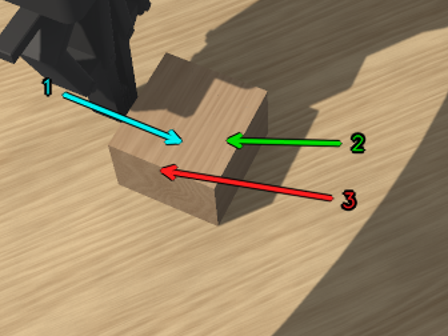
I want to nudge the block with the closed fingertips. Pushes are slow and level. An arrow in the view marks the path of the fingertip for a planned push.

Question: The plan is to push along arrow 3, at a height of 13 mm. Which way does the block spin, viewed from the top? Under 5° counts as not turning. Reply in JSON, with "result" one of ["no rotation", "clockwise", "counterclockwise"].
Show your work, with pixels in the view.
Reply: The push goes from (330, 198) to (163, 170).
In the view, it goes mostly left.
The center of mass is at (191, 138). Projected to the push's height, it's at (192, 143).
The push's line passes below the center of mass.
Pushing left, below the center of mass, turns it clockwise.
Answer: {"result": "clockwise"}
